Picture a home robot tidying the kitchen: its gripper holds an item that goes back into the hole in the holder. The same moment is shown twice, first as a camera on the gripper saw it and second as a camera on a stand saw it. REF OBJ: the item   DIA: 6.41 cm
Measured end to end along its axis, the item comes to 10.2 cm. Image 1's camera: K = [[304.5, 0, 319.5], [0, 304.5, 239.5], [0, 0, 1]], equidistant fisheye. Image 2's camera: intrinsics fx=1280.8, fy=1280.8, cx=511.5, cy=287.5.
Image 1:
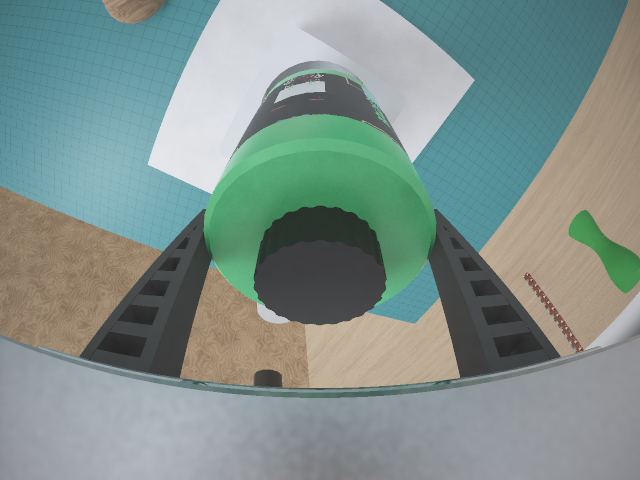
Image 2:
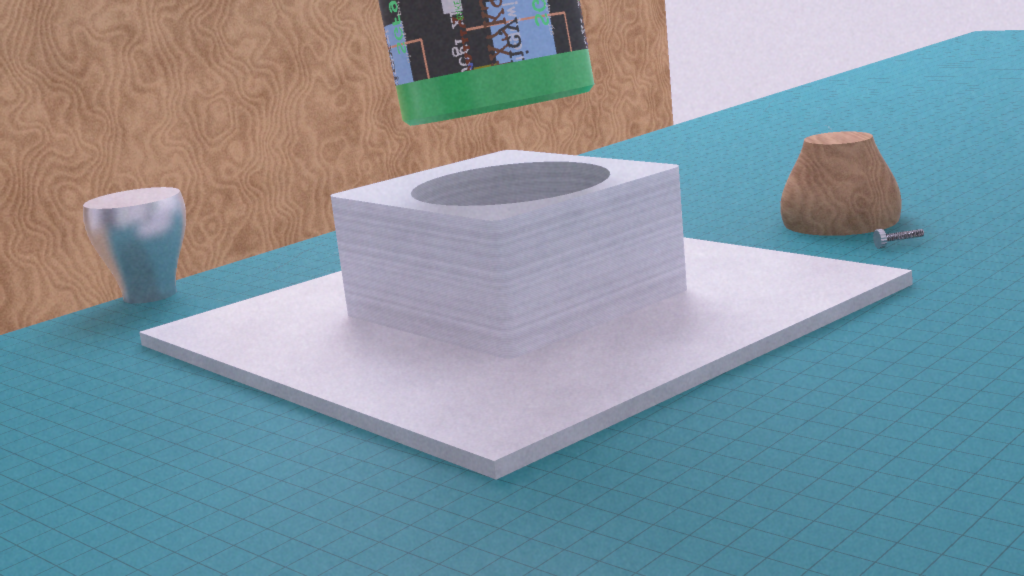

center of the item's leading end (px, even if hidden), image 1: (319, 129)
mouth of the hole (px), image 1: (317, 116)
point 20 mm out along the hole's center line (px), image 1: (320, 124)
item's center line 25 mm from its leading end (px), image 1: (319, 149)
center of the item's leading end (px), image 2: (499, 108)
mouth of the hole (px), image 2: (510, 182)
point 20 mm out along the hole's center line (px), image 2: (504, 122)
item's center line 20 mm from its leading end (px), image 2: (488, 47)
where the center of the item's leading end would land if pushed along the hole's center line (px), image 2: (507, 182)
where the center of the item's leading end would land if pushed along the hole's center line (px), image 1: (316, 118)
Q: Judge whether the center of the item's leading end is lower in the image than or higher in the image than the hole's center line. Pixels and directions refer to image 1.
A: lower
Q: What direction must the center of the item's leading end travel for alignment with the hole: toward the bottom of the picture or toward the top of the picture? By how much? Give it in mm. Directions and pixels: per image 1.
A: 1.2 mm up
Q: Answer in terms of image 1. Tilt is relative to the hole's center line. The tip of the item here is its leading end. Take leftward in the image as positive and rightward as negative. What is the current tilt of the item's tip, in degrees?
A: -5°
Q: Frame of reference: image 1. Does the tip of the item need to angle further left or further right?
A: Further left
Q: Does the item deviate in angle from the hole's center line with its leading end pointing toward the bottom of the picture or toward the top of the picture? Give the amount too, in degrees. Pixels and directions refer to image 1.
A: 7° up
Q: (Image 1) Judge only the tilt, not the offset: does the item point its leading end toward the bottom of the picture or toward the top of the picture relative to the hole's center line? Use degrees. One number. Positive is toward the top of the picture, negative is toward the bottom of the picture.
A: +7
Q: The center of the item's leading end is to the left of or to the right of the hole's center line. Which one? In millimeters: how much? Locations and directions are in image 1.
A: 0.5 mm left
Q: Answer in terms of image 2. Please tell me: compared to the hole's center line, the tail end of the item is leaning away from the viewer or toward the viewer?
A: away
